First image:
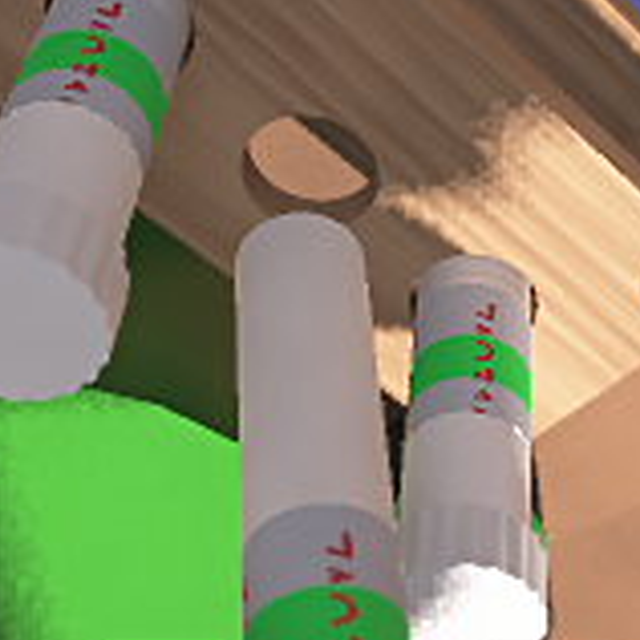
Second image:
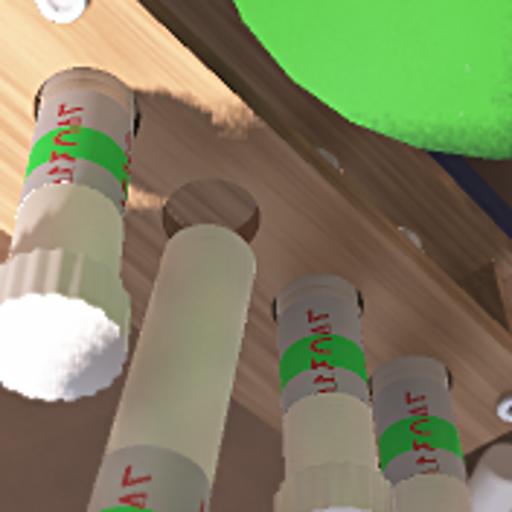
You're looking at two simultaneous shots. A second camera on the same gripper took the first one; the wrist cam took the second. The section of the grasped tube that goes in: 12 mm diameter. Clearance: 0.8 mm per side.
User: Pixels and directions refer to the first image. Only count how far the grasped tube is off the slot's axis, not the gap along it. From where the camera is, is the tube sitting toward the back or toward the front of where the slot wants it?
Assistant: back
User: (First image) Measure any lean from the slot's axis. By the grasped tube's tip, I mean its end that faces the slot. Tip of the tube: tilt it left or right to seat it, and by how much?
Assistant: Right by 8.5°
